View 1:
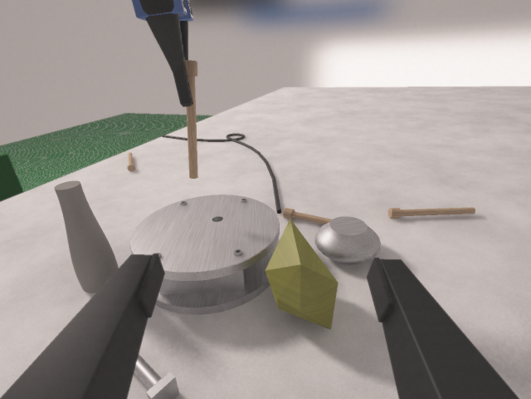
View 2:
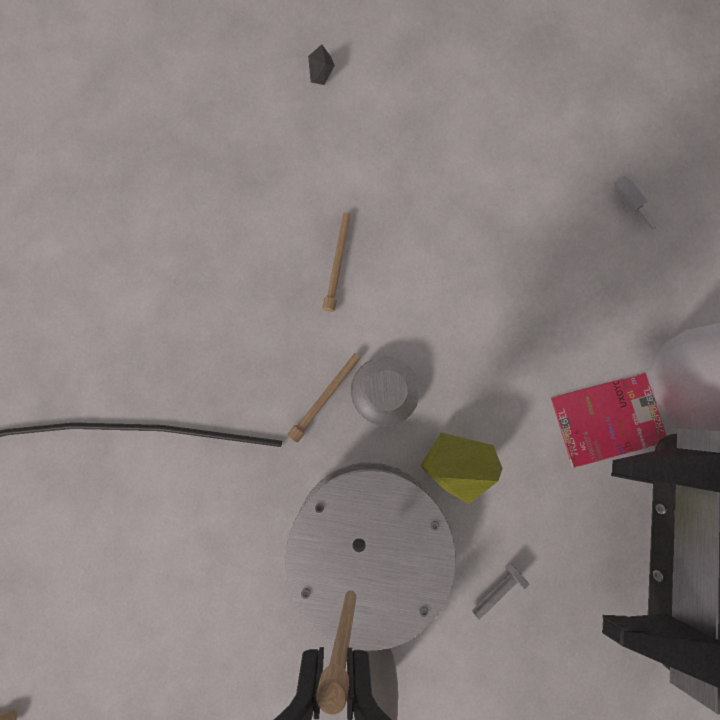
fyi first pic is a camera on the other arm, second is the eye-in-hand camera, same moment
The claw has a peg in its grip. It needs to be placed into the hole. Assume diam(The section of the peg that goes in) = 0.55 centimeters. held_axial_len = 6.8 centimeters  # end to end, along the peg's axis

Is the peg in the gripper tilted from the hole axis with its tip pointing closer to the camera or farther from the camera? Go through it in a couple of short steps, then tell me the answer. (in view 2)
If it were straight, the peg would be seen about 27° from end-on
It's seen about 21° from end-on
Its back end leans 27 - 21 = 6° closer to the camera, so its tip points farther from the camera
Answer: Farther
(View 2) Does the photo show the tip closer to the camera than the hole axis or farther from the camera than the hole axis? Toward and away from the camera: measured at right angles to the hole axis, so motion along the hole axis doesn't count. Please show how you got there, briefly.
View 2: tip at (350, 596), hole at (359, 545)
View 1: tip at (193, 177), hole at (217, 219)
Let g be the gap along the axis, d the offset away from view 2's camera, and s the offset to the right in view 2
s ≈ -4.7 mm
In view 2 it looks 21.5 mm out along the axis: 0.36 g + 0.93 d + 0.03 s = 21.5
In view 1 it looks 28.6 mm out along the axis: 0.88 g + 0.01 d - 0.48 s = 28.6
Solving: g = 29.8 mm, d = 11.7 mm
Answer: Farther
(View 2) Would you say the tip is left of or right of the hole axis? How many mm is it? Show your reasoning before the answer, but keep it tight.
Tip at (350, 596), hole at (359, 545)
Gap along the axis ≈ 30.0 mm
Pushed straight in, it lands at (351, 567)
Its miss has a component of 8.4 px left
Scale that way ≈ 1.8 px/mm
Offset = 8.4 / 1.8 = 4.7 mm
Answer: Left, 4.7 mm
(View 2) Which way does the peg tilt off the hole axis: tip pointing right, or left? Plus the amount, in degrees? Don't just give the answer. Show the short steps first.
Tip at (350, 596)
50 mm back along its center line: (338, 659)
If it were straight, that would be at (349, 677)
The difference has a component of 11.0 px left
At about 2.97 px/mm, that's 11.0 / 2.97 = 3.7 mm
Its back end leans asin(3.7 / 50) = 4° that way, so its tip points right
Answer: Right, 4 degrees
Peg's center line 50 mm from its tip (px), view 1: (190, 95)
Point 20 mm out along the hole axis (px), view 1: (214, 192)
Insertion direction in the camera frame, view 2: [-0.02, 0.11, 0.99]
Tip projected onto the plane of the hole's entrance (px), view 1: (200, 218)
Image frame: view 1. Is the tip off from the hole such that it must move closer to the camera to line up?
Yes
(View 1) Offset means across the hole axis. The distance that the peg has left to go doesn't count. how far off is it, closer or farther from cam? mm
farther, 5.3 mm
